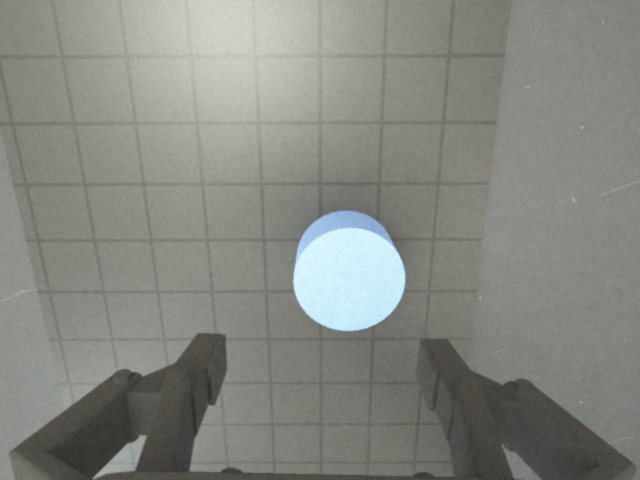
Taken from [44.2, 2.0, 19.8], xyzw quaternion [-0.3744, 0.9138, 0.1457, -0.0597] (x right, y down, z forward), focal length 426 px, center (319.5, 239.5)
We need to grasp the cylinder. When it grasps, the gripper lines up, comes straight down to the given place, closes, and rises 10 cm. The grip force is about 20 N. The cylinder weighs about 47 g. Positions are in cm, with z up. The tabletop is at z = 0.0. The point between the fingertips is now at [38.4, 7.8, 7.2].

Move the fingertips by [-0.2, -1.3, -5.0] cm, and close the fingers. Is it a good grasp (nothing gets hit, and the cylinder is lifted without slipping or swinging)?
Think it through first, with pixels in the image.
Open fingertips: [273, 273] and [418, 277]
Their height above the table: 2.2 cm
Way in: clear.
The fingers overlap it by 0.7 cm from their tips.
Width at the pads: 4.7 cm
Once gripped, the pads press on it head-on.
Weight: about 47 g
Center of mass: [347, 268], 0.1 cm horizontally from the middle of where it's gripped
The pads can hold that.
Answer: Yes
